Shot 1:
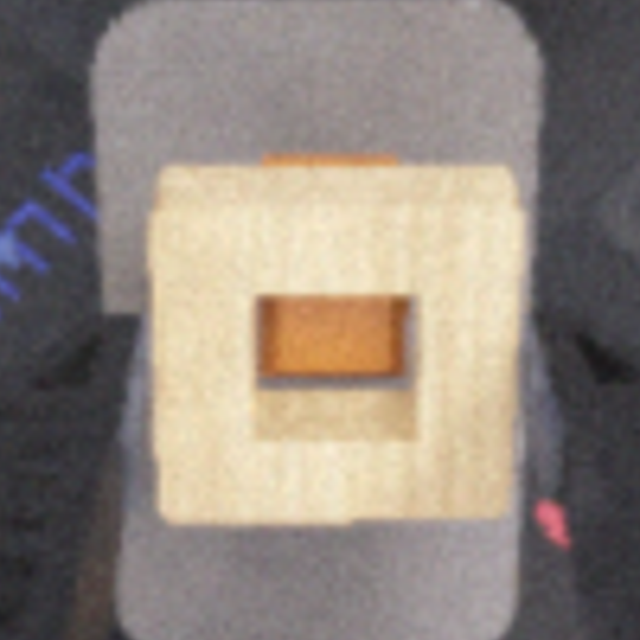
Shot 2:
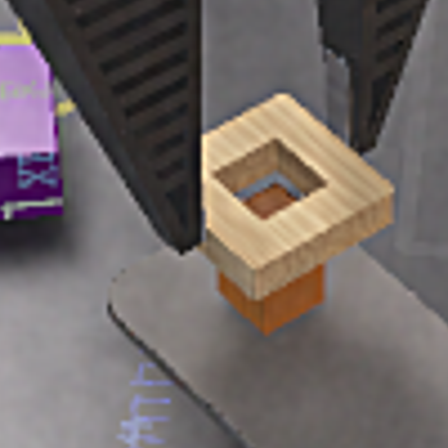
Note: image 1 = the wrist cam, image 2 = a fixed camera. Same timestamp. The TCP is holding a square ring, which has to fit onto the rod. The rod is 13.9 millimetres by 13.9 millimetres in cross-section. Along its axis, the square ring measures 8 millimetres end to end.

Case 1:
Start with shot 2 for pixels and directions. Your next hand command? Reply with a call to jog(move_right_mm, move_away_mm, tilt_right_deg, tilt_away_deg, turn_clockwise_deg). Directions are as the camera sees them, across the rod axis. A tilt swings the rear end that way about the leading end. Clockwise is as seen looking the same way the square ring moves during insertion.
jog(0.2, -0.2, 0, 0, 0)
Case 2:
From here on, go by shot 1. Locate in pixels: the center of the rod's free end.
(333, 323)
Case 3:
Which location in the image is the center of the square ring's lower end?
(333, 321)
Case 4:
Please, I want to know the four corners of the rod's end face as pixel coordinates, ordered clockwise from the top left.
(277, 273), (390, 272), (389, 371), (277, 372)
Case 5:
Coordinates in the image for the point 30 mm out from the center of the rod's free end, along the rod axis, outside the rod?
(342, 524)
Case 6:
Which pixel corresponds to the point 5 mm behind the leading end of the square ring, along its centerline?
(335, 349)
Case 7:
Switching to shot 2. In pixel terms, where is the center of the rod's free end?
(271, 213)
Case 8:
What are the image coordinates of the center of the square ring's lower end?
(269, 211)
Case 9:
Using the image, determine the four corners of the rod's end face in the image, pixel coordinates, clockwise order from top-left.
(229, 210), (275, 184), (312, 216), (266, 242)
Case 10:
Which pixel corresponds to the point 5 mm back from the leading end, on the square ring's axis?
(269, 191)
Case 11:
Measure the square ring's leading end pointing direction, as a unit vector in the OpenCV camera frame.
[-0.01, 0.68, 0.73]
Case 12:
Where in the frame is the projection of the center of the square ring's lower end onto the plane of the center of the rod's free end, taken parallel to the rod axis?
(269, 212)
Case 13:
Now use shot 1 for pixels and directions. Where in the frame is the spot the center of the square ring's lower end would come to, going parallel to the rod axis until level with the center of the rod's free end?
(333, 320)
